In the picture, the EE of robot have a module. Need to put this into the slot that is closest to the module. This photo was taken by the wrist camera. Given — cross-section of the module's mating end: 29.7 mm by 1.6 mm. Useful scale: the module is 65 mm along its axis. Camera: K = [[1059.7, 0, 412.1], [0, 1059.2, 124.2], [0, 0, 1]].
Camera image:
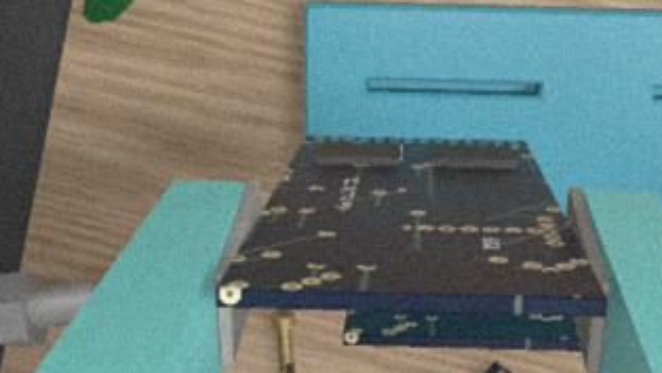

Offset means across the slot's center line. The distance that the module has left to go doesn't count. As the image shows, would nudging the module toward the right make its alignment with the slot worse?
No
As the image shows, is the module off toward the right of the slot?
No
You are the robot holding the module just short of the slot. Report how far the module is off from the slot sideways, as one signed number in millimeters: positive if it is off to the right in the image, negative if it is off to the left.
-6.4 mm
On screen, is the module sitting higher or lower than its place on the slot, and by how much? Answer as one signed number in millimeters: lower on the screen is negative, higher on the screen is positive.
-1.0 mm
